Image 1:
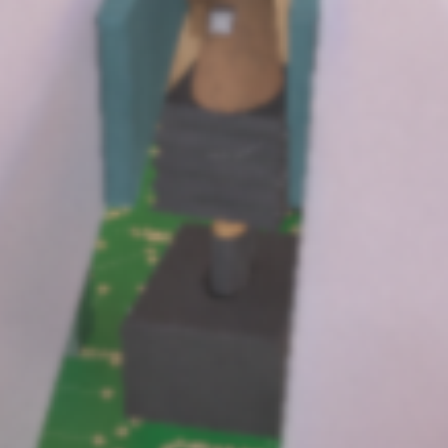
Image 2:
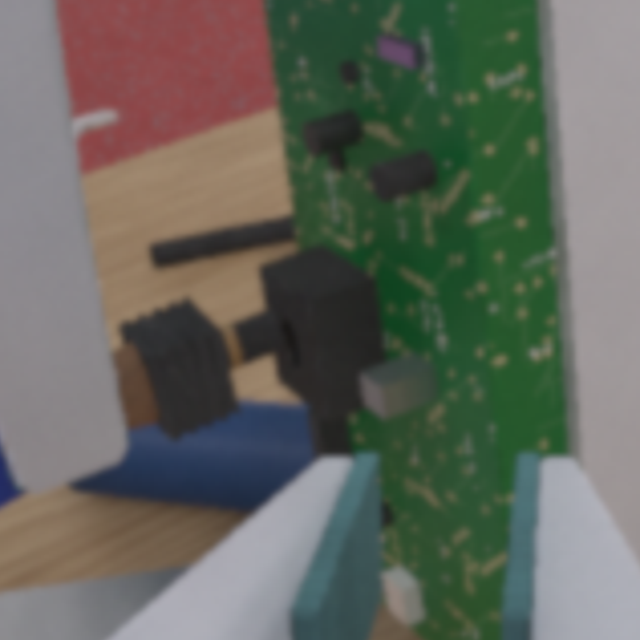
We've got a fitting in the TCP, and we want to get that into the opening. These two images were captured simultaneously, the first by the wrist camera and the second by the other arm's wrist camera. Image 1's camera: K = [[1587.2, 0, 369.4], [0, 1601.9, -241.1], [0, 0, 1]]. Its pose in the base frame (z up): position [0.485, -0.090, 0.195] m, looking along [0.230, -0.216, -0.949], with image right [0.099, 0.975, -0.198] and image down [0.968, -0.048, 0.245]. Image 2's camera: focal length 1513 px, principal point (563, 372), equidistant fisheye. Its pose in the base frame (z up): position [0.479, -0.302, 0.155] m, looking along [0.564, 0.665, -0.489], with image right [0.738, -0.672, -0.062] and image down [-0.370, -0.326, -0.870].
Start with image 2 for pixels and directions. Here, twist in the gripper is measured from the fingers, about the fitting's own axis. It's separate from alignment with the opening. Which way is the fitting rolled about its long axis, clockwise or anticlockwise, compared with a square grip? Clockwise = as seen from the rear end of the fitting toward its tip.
clockwise
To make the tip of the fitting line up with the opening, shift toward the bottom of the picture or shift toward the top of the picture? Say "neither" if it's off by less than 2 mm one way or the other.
down
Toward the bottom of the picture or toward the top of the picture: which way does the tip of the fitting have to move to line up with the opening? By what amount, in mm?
3 mm down
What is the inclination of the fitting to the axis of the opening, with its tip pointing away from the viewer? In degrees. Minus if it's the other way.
-3.6
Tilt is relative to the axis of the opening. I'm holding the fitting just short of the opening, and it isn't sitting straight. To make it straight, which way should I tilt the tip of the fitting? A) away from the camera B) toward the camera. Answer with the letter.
A
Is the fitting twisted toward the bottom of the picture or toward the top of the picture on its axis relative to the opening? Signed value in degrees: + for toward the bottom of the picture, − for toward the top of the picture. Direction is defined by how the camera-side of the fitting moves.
0.7
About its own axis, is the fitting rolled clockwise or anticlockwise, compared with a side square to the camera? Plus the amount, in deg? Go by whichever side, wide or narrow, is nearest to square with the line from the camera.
Hard to tell from this view: probably between 58.0° clockwise and 19.0° clockwise. I'd look again from closer, or from another side.
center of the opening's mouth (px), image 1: (226, 276)
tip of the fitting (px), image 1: (231, 277)
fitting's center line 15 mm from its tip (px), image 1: (236, 132)
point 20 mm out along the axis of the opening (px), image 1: (221, 88)
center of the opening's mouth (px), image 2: (291, 344)
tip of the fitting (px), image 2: (275, 329)
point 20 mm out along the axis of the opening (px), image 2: (159, 394)
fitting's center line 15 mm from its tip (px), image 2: (175, 369)
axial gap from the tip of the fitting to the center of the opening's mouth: 1 mm
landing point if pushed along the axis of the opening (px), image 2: (284, 326)
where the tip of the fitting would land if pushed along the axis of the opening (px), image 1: (231, 291)
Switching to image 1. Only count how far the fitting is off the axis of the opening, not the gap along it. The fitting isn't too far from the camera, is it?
No, it isn't.
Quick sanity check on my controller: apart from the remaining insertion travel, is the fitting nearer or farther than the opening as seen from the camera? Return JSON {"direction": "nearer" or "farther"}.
{"direction": "nearer"}
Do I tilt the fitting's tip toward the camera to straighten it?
No.
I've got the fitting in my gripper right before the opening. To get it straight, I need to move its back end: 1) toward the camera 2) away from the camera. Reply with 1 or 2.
1
